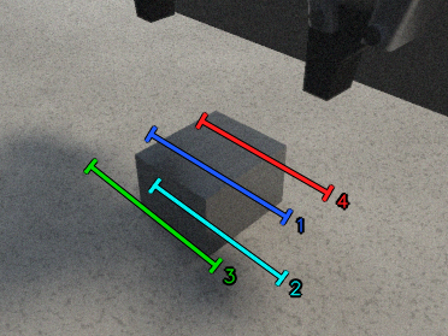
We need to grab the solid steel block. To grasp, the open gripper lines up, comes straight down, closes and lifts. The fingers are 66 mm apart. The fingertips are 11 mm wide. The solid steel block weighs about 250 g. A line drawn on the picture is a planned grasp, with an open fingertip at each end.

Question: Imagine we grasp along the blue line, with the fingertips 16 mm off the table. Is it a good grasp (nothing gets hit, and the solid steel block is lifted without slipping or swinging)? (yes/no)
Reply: yes
